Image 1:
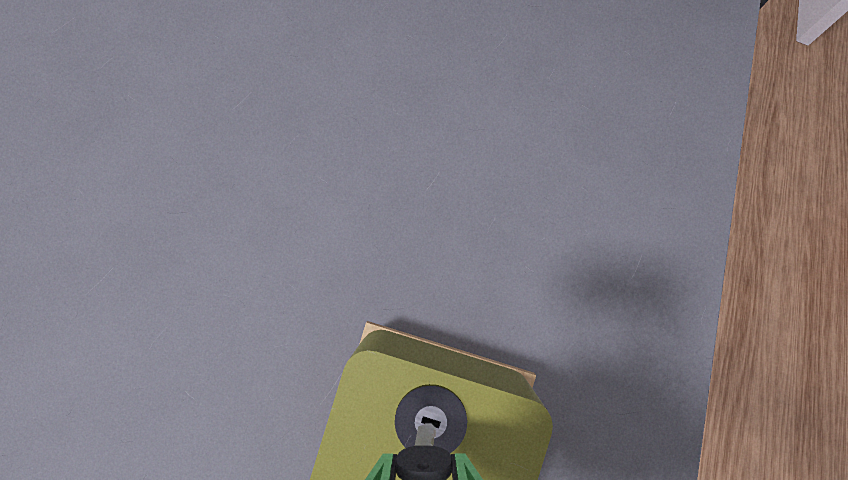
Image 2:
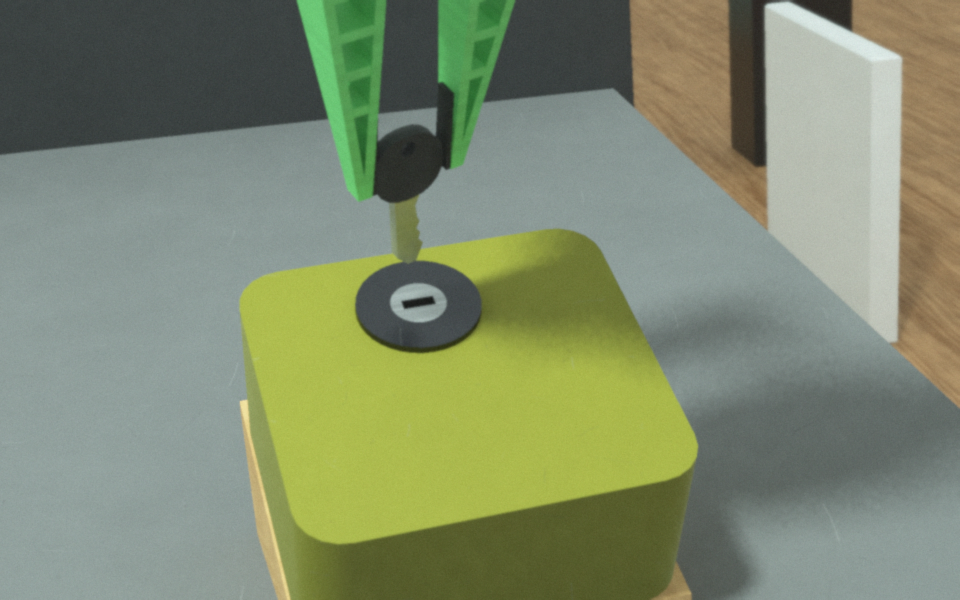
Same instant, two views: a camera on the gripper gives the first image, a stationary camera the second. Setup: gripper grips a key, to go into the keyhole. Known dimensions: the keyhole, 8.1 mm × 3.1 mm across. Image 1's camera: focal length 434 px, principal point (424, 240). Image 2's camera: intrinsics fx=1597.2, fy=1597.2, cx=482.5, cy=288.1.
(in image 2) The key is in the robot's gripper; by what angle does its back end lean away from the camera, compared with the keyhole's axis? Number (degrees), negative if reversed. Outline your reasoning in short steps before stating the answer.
Tip at (409, 258)
30 mm back along its center line: (404, 161)
If it were straight, that would be at (410, 160)
The difference has a component of 1.0 px toward the camera
At about 2.74 px/mm, that's 1.0 / 2.74 = 0.4 mm
Its back end leans asin(0.4 / 30) = 1° that way, so its tip points away from the camera
=> -1
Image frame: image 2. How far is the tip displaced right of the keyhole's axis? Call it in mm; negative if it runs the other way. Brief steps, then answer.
Tip at (409, 258), keyhole at (418, 302)
Gap along the axis ≈ 12.4 mm
Pushed straight in, it lands at (408, 296)
Its miss has a component of 10.0 px left
Scale that way ≈ 4.09 px/mm
Offset = 10.0 / 4.09 = 2.4 mm
=> -2.4
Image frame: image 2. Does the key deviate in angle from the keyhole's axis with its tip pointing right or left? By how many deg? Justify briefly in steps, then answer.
Tip at (409, 258)
30 mm back along its center line: (404, 161)
If it were straight, that would be at (410, 160)
The difference has a component of 5.9 px left
At about 4.41 px/mm, that's 5.9 / 4.41 = 1.3 mm
Its back end leans asin(1.3 / 30) = 2° that way, so its tip points right
=> right, 2 degrees
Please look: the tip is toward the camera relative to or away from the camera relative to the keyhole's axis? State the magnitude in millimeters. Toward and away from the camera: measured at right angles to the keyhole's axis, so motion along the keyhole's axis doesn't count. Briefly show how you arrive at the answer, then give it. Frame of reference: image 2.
Image 2: tip at (409, 258), keyhole at (418, 302)
Image 1: tip at (428, 427), keyhole at (430, 422)
Let g be the gap along the axis, d the offset away from image 2's camera, and s the offset to the right in image 2
s ≈ -2.5 mm
In image 2 it looks 10.5 mm out along the axis: 0.73 g + 0.69 d = 10.5
In image 1 it looks 1.8 mm out along the axis: 0.38 g - 0.79 d + 0.49 s = 1.8
Solving: g = 12.4 mm, d = 2.1 mm
=> away, 2.1 mm
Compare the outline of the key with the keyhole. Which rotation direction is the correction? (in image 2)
Clockwise
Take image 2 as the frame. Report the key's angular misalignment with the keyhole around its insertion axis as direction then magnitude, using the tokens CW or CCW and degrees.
CCW 17
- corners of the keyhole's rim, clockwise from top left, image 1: (422, 415), (441, 421), (438, 428), (420, 422)
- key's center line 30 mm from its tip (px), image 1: (423, 464)
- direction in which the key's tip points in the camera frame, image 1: [0.06, 0.02, 1.00]
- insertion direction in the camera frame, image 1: [0.02, 0.01, 1.00]
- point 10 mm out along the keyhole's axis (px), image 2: (419, 272)
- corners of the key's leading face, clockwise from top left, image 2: (401, 257), (410, 253), (416, 260), (407, 263)
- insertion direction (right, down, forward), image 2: [-0.04, 0.73, 0.68]
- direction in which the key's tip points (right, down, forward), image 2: [0.00, 0.72, 0.69]
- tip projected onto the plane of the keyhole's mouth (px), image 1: (428, 414)
